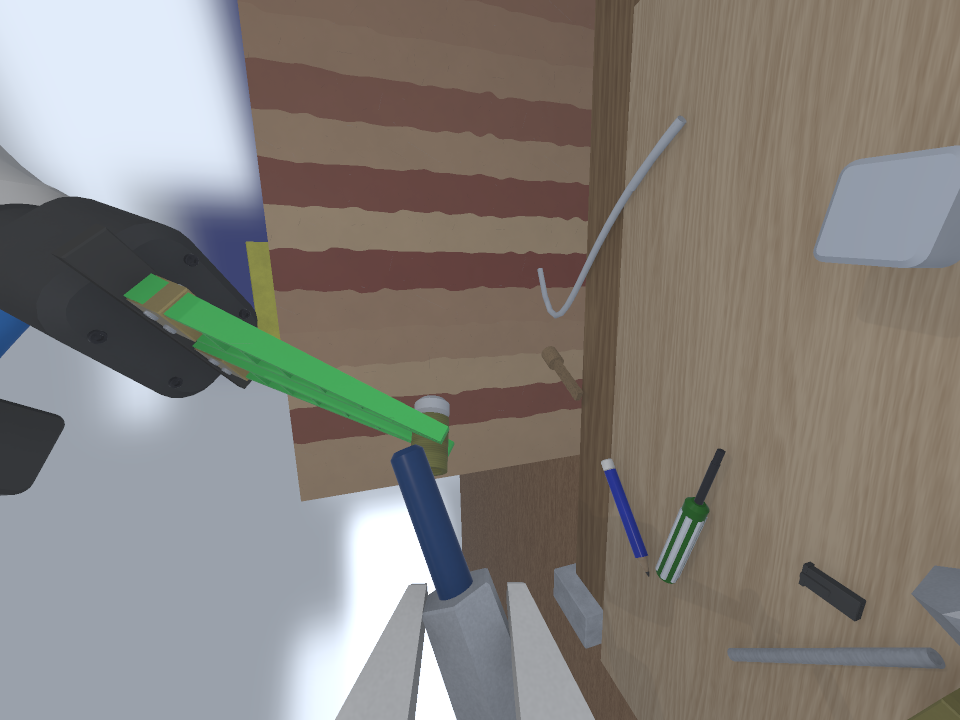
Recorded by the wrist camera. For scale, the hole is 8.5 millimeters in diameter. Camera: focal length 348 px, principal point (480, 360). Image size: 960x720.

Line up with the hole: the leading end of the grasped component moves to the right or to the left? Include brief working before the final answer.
Tip at (404, 448), hole at (428, 471)
Gap along the axis ≈ 1.5 mm
Pushed straight in, it lands at (405, 442)
Its miss has a component of 24.3 px to the left
Scale that way ≈ 3.68 px/mm
Offset = 24.3 / 3.68 = 6.6 mm
So: Right
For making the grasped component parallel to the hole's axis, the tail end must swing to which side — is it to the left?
Yes
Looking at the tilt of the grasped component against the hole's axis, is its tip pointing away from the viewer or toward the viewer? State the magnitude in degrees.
Toward, 15°
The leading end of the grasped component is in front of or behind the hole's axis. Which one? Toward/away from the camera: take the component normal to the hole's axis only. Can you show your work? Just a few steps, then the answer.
Tip at (404, 448), hole at (428, 471)
Gap along the axis ≈ 1.5 mm
Pushed straight in, it lands at (405, 442)
Its miss has a component of 27.7 px toward the viewer
Scale that way ≈ 1.02 px/mm
Offset = 27.7 / 1.02 = 27.2 mm
So: In front
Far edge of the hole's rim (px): (427, 474)
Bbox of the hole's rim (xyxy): [414, 468, 441, 474]
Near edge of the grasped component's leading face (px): (405, 447)
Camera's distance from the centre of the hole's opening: 11.4 cm
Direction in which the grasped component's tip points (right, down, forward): [-0.39, -0.90, 0.19]
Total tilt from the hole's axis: 29°
